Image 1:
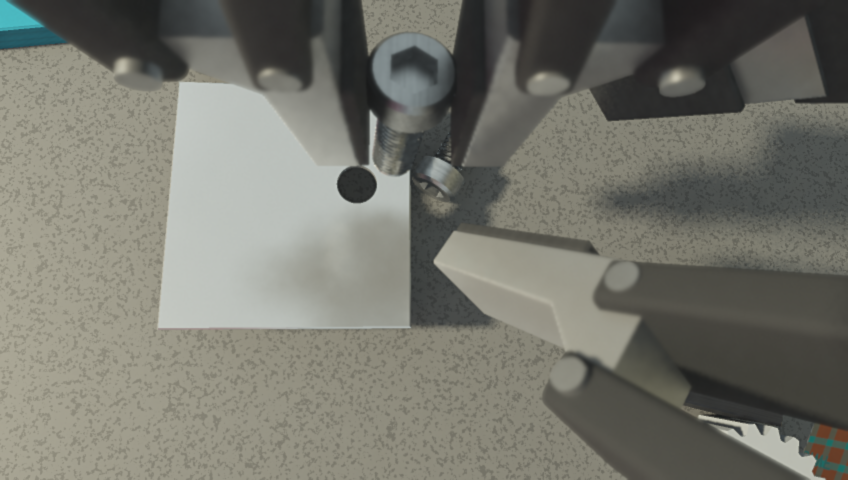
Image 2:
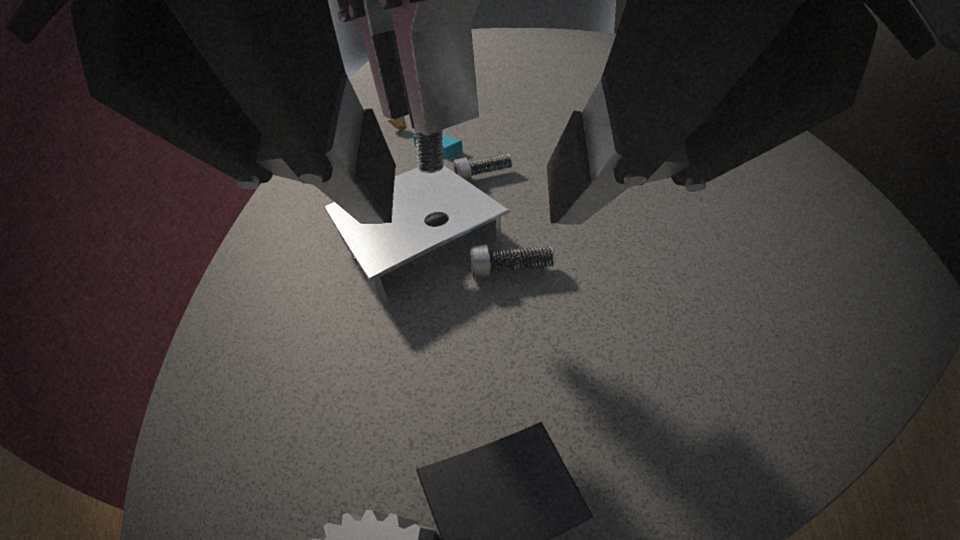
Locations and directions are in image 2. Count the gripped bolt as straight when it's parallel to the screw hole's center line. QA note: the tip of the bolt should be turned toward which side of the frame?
Right
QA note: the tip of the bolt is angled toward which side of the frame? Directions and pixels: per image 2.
Left
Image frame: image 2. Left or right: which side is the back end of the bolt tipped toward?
Right
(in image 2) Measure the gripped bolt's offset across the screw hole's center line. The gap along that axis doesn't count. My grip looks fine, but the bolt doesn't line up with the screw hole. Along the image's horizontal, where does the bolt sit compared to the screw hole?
To the right of it.
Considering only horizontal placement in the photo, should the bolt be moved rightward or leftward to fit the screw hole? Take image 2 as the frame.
It should be moved leftward.
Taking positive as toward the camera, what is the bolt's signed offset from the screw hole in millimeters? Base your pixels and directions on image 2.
+10 mm
